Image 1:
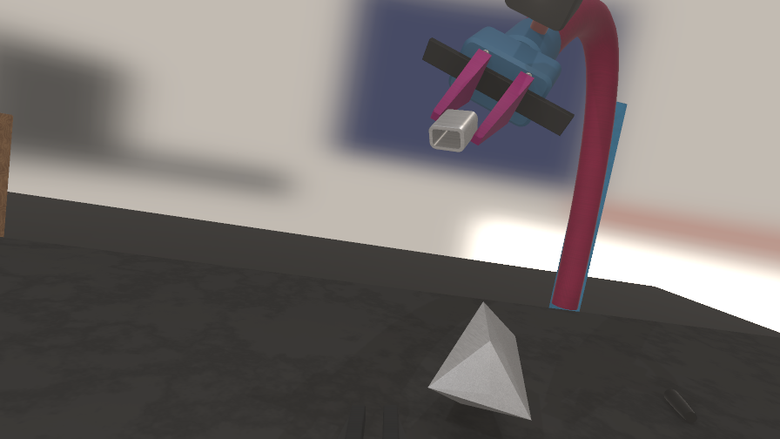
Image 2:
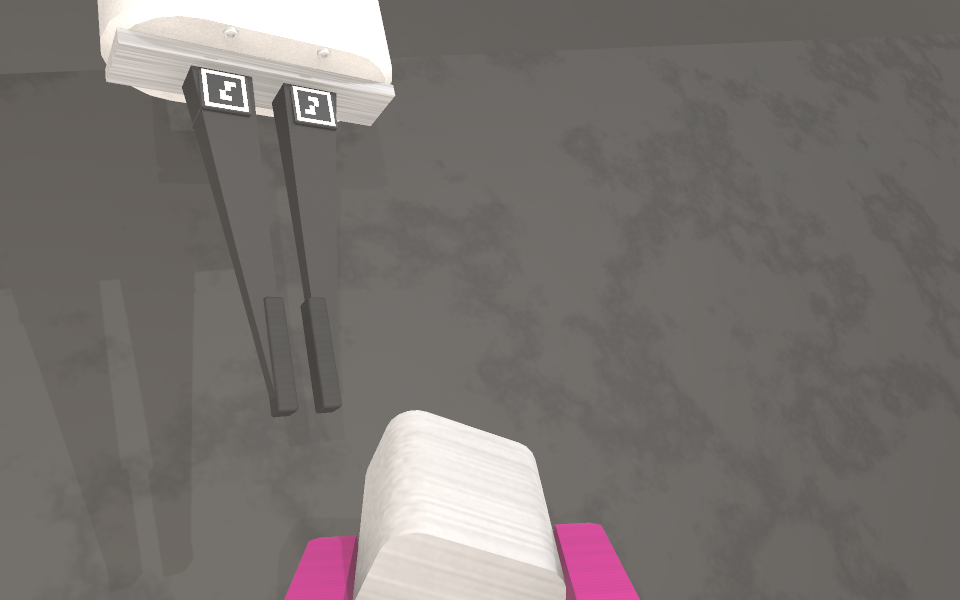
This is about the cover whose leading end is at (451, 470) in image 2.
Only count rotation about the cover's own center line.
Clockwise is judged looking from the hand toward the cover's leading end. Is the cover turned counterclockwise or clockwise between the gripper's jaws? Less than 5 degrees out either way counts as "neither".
clockwise
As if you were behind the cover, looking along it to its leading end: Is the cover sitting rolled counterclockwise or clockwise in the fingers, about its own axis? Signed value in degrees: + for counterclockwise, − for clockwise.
-25
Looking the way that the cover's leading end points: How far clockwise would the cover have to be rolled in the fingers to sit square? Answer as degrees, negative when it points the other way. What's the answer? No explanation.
-25
